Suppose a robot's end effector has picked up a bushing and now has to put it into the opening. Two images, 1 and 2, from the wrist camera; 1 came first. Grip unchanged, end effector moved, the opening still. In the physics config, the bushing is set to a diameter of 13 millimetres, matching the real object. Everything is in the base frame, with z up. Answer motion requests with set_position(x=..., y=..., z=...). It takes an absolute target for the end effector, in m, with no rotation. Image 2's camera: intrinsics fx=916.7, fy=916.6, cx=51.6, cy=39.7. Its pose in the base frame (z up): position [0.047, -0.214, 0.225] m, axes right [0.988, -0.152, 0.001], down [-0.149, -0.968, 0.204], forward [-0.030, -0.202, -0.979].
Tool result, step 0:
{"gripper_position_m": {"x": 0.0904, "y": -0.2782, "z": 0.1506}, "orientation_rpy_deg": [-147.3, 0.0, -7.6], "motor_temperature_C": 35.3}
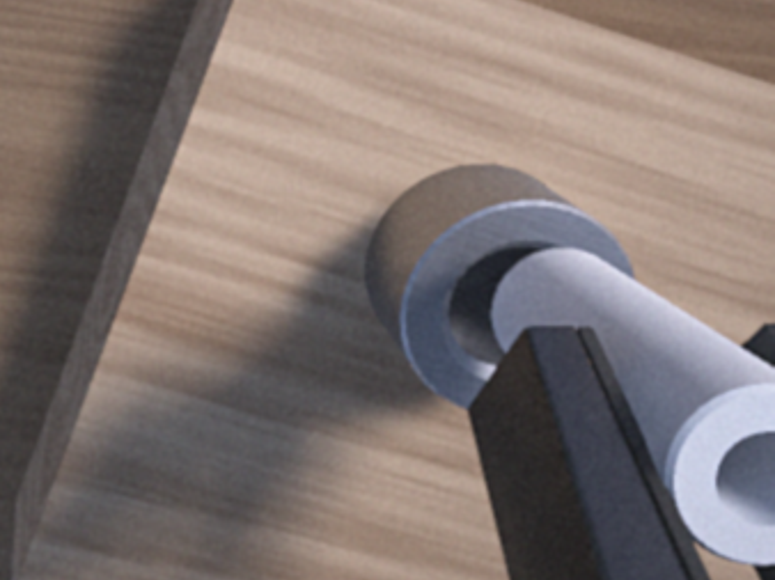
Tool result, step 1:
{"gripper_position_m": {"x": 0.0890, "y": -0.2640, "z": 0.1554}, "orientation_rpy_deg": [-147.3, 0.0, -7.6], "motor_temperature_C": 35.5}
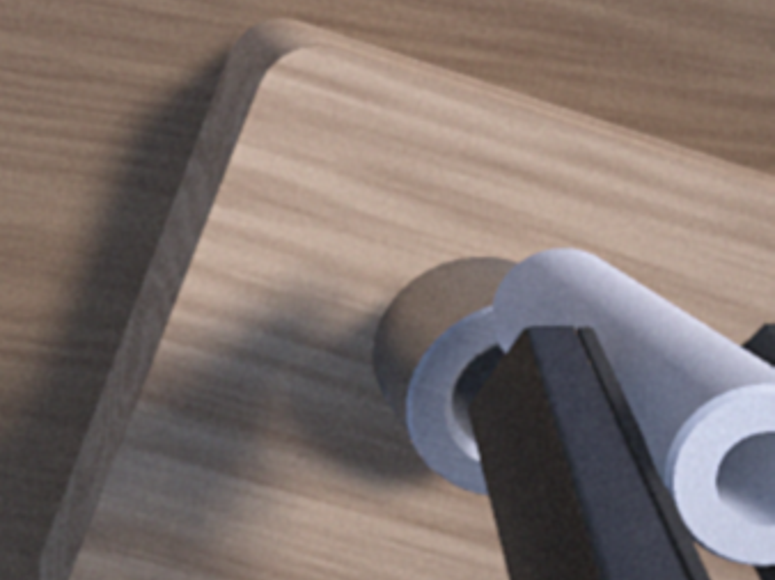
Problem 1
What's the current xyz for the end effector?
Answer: {"x": 0.0890, "y": -0.2640, "z": 0.1554}
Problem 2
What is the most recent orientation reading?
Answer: [-147.3, 0.0, -7.6]
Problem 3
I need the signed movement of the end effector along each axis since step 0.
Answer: {"x": -0.0014, "y": 0.0142, "z": 0.0048}
